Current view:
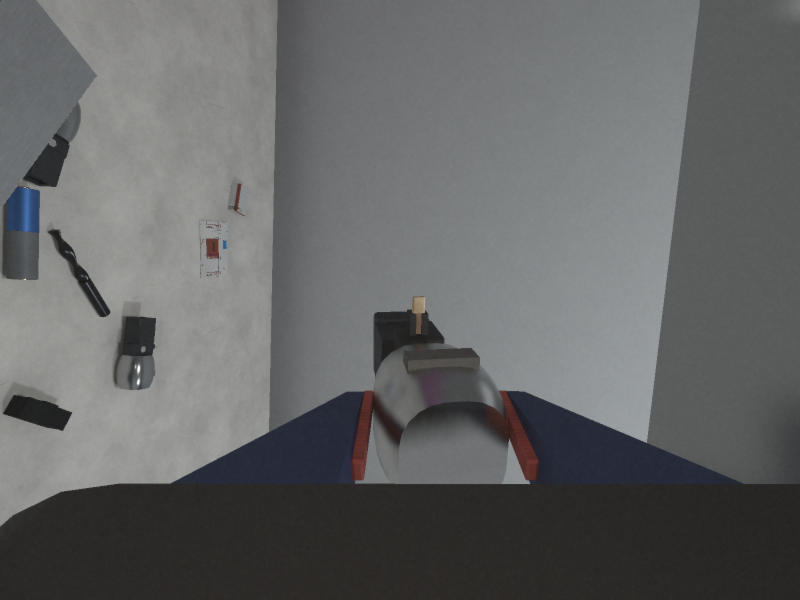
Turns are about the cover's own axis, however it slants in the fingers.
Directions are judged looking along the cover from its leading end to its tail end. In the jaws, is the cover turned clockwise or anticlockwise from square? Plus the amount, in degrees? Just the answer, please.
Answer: Anticlockwise, 1°

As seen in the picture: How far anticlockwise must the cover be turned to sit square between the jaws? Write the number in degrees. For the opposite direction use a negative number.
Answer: 1
